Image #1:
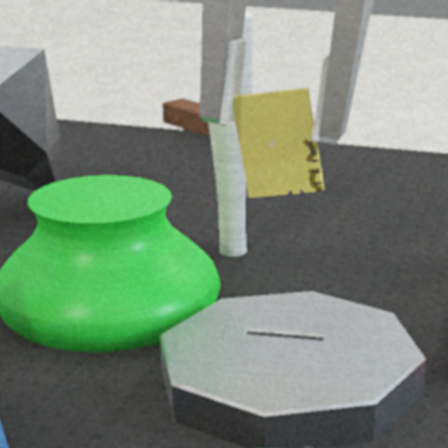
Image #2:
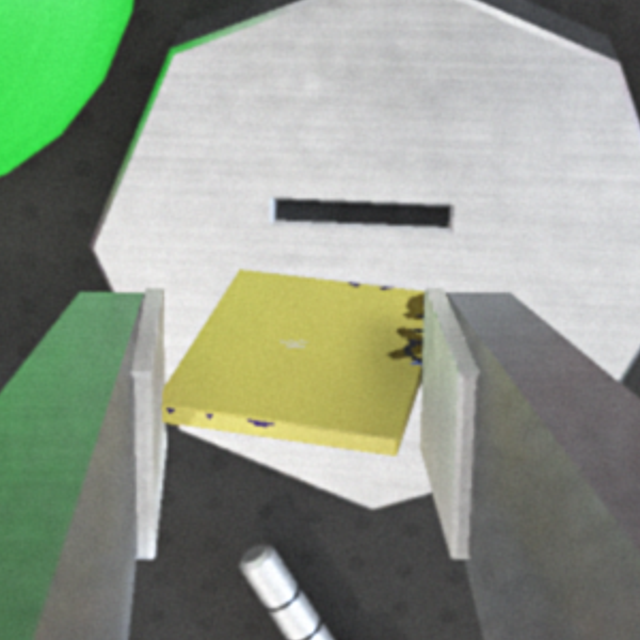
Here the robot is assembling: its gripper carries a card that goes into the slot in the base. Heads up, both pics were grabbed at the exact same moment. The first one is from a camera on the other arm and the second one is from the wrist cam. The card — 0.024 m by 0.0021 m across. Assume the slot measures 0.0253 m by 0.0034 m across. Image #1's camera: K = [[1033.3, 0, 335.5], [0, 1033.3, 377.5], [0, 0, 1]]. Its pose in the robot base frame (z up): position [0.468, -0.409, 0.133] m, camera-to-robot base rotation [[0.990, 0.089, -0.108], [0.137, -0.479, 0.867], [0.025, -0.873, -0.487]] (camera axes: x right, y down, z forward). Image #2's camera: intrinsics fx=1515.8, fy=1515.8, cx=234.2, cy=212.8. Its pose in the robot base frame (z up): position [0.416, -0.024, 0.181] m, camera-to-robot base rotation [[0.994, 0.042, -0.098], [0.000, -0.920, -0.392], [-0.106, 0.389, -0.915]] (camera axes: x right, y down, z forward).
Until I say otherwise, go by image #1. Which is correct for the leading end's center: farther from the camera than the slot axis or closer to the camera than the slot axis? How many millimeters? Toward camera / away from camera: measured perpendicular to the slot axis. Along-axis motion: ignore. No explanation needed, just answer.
farther, 9.9 mm
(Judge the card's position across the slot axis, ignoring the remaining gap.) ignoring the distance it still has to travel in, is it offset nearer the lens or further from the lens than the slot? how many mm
further from the lens, 9.9 mm
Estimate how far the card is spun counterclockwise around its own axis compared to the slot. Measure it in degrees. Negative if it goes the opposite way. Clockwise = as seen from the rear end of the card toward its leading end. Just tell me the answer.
0
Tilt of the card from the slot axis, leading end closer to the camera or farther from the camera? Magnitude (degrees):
closer, 2°
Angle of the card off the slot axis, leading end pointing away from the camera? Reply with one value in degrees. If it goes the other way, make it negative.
-2
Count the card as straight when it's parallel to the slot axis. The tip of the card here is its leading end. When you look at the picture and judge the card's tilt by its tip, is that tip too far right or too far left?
The tip is too far right.
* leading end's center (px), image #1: [286, 193]
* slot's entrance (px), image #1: [284, 334]
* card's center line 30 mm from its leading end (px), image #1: [270, 98]
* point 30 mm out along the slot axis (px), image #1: [284, 249]
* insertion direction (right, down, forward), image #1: [-0.03, 0.87, 0.49]
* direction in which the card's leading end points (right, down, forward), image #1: [0.14, 0.87, 0.46]
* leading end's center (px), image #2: [341, 288]
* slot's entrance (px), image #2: [361, 215]
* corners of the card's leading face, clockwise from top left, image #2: [240, 268], [446, 292], [445, 309], [240, 284]
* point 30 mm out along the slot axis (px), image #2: [354, 308]
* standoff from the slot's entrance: 44.8 mm
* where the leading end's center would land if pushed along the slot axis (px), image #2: [354, 150]
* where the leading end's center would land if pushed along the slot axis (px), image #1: [286, 321]
